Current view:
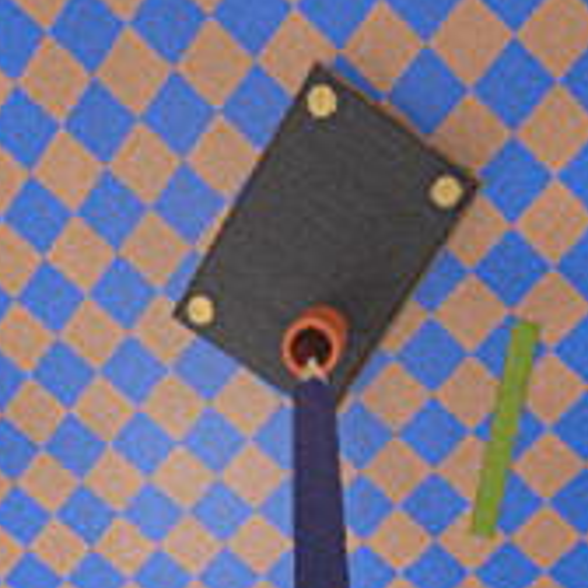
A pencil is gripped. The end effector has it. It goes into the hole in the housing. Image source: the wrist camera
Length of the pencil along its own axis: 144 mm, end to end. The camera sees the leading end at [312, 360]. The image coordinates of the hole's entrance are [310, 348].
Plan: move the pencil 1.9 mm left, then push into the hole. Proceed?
No. Tilt the pencil's rear end 5.1 degrees left and 14.8 degrees toward the top of the picture, pivoting on its leading end. Then make that move, and slide it straight in.
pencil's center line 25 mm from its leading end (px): [314, 414]
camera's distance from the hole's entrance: 25.6 cm
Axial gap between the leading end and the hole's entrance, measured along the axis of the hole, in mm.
Can't tell exactly from nearly end-on: roughly 12 to 38 mm. A look from the side would help.
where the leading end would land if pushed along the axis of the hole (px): [319, 348]
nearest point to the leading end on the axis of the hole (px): [302, 360]
